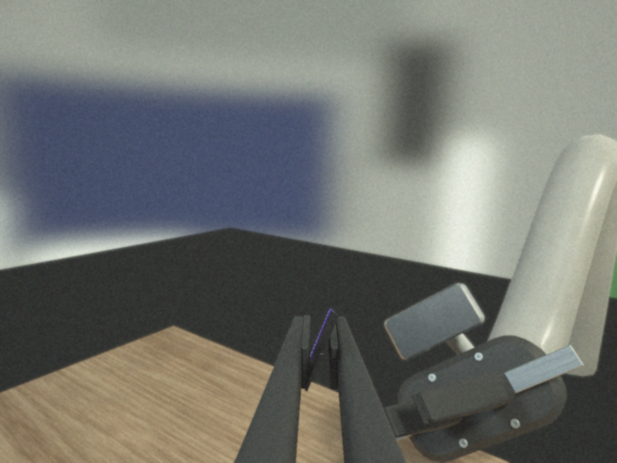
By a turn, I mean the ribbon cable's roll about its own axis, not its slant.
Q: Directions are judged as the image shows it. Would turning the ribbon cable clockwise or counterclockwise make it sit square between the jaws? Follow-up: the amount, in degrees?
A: Counterclockwise, 23.3°
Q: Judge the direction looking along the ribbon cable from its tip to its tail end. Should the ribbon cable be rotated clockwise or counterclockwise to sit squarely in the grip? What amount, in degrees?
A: Clockwise, 23.3°
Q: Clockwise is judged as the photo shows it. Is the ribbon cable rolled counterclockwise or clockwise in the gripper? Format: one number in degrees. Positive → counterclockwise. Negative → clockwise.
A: -23.3
